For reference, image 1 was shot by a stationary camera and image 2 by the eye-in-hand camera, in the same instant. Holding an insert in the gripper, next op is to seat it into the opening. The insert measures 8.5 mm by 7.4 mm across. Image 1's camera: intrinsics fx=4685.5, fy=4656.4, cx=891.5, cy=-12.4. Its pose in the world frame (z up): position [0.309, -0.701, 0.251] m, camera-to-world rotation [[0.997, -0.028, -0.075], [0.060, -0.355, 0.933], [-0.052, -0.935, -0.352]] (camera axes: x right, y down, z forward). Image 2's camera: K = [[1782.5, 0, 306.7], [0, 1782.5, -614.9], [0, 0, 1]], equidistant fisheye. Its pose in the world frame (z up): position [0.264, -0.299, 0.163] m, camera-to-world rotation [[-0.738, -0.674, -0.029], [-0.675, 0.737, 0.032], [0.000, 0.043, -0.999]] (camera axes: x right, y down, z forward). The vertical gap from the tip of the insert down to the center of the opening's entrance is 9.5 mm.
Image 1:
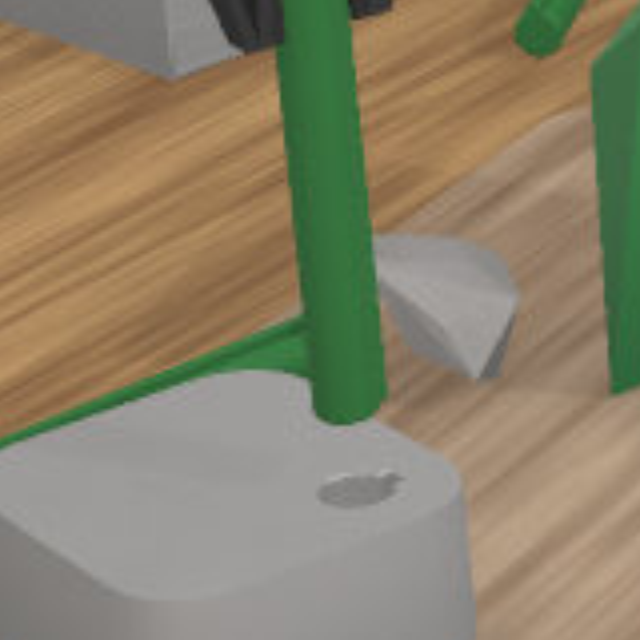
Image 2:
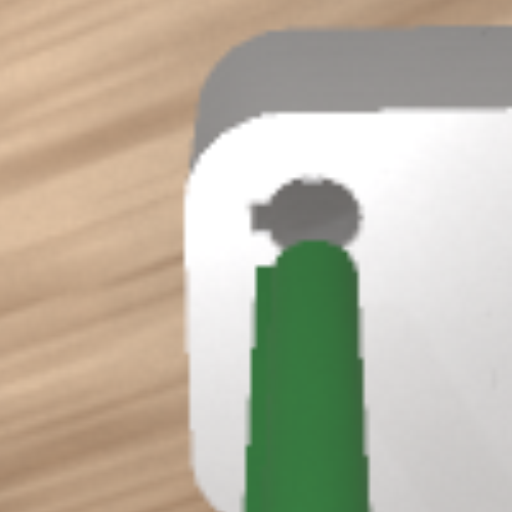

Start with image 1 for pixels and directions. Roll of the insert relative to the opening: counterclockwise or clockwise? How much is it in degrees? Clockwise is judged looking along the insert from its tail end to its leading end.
0°

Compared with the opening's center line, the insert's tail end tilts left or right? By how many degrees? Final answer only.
0°

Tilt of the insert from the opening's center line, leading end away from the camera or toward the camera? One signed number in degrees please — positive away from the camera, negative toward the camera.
0
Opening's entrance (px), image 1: (356, 489)
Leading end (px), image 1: (347, 412)
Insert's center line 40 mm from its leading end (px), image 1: (312, 77)
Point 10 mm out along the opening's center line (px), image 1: (348, 408)
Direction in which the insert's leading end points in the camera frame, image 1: [0.05, 0.93, 0.35]
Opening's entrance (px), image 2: (312, 218)
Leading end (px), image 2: (314, 273)
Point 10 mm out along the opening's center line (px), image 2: (312, 274)
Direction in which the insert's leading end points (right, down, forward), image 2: [0.00, -0.04, 1.00]
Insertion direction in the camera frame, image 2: [0.00, -0.04, 1.00]
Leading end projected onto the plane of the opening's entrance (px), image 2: (313, 220)
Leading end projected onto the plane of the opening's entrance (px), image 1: (355, 489)

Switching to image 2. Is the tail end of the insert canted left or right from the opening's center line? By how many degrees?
0°

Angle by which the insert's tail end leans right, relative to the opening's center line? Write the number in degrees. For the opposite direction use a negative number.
0
